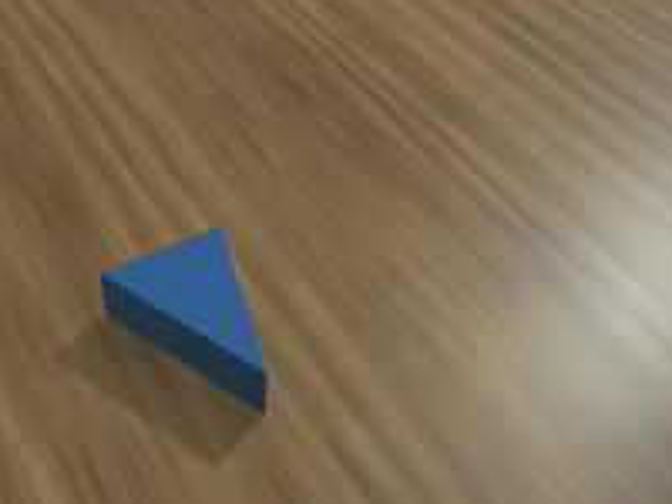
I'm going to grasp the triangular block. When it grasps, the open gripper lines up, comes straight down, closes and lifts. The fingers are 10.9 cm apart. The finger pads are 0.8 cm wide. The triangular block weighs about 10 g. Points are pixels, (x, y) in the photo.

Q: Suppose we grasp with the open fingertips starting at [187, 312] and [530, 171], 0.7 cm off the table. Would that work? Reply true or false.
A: false
